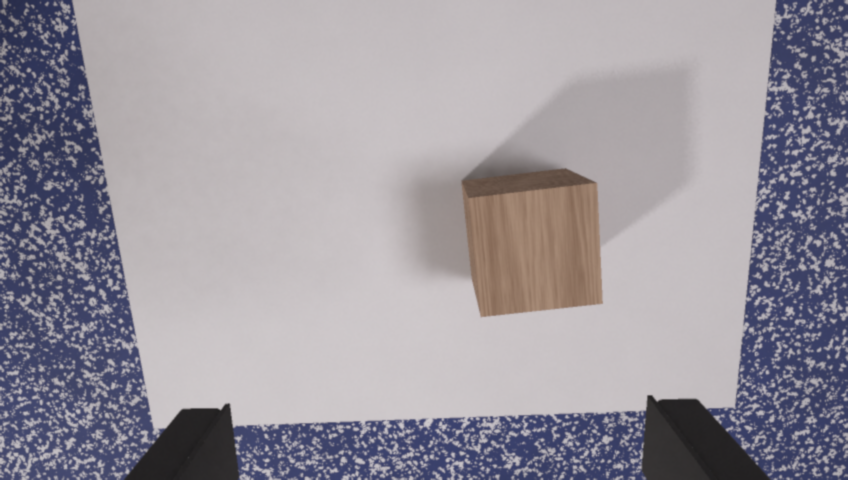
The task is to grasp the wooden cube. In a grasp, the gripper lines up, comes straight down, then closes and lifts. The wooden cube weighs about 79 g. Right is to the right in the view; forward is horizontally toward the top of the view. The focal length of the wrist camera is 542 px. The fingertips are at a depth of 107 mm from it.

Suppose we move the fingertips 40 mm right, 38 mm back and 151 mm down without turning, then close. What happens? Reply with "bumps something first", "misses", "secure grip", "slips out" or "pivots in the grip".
misses
